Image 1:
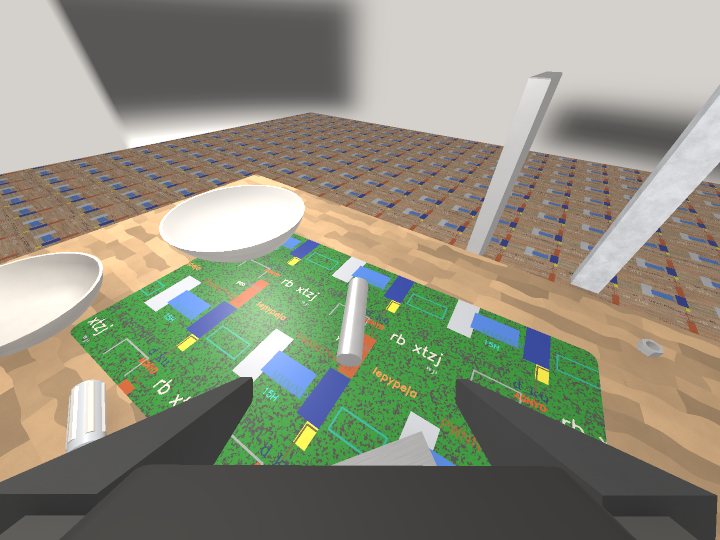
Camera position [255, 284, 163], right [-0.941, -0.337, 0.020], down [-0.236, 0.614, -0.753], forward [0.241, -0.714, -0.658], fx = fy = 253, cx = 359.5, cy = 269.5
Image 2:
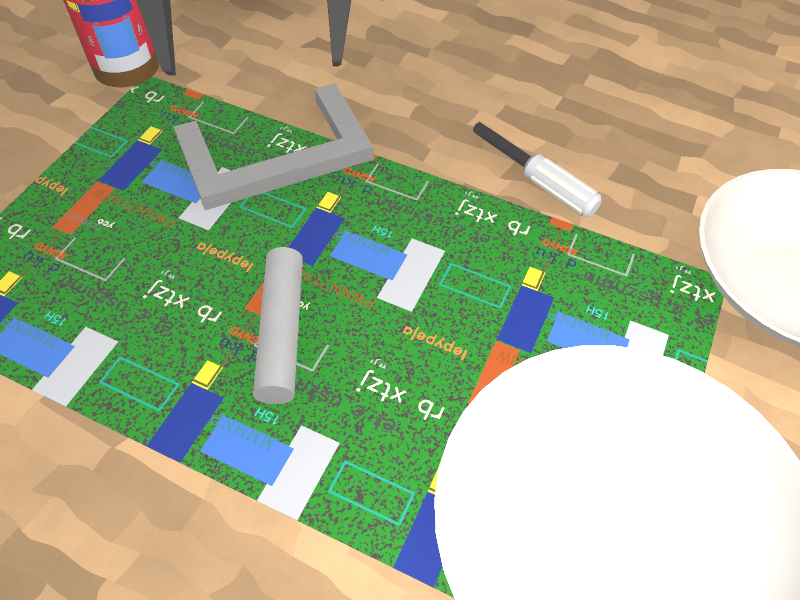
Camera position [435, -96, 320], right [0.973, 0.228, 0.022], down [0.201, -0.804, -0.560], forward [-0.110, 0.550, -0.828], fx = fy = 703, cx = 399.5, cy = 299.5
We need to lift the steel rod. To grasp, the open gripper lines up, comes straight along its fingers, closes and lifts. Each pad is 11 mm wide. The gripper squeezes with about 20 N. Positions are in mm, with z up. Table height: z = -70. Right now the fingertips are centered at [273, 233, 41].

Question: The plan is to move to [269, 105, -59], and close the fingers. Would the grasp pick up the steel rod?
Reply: No

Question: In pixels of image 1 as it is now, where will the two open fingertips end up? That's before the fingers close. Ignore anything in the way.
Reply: [354, 318] and [442, 319]

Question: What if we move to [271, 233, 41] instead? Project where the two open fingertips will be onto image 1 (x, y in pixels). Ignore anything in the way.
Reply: [255, 389] and [458, 391]

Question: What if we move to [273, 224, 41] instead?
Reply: [264, 371] and [456, 373]

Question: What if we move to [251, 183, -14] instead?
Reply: [340, 366] and [470, 367]

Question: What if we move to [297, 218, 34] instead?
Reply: [237, 352] and [409, 354]
